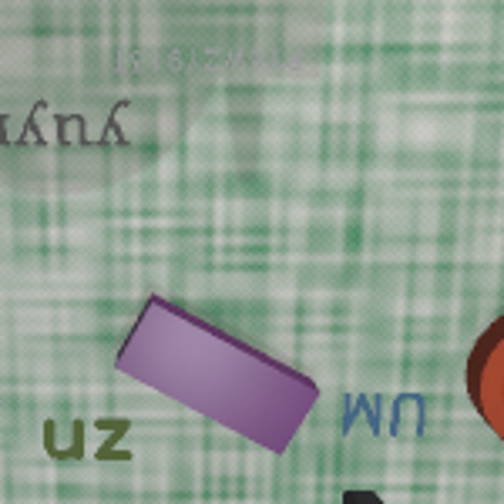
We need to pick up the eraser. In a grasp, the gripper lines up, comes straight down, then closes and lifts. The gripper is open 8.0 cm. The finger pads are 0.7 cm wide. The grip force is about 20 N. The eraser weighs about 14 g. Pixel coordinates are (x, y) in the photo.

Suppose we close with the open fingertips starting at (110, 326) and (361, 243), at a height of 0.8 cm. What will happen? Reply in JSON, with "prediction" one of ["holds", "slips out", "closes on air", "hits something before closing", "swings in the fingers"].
{"prediction": "slips out"}
